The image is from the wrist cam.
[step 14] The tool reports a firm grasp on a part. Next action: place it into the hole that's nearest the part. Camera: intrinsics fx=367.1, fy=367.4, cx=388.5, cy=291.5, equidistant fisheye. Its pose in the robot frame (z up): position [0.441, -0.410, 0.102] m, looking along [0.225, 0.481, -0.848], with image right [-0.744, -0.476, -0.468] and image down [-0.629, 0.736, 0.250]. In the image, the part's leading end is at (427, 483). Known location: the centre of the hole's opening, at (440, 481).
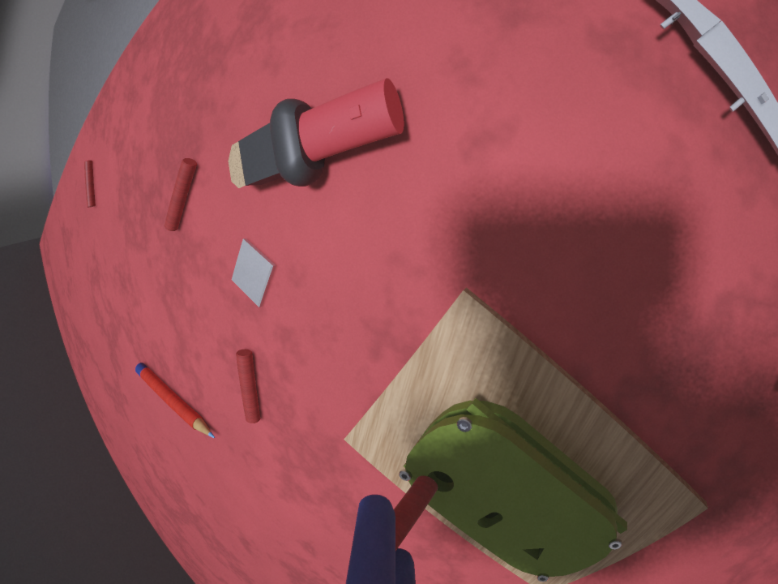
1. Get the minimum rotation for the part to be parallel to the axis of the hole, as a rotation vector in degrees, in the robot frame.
[2, -1, 0]
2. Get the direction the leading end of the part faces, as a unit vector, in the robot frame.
[-0.02, -0.04, -1.00]
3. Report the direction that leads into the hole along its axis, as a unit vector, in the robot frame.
[0.00, 0.00, -1.00]
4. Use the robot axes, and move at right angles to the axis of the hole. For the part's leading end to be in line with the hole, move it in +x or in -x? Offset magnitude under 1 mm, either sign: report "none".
-x
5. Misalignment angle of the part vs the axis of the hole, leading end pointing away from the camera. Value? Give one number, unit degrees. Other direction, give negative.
-2
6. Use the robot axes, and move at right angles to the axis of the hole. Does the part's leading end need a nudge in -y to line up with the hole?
yes
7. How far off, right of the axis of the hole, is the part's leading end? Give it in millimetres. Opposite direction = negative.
-3
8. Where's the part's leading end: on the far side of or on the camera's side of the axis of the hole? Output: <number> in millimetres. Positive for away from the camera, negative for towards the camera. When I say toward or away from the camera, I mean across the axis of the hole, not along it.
3
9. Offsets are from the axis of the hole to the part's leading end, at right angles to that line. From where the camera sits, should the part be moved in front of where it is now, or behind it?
in front
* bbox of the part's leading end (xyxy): [418, 475, 437, 490]
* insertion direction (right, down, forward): [0.47, -0.25, 0.85]
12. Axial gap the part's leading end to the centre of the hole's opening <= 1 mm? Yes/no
yes
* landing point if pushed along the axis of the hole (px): (428, 481)
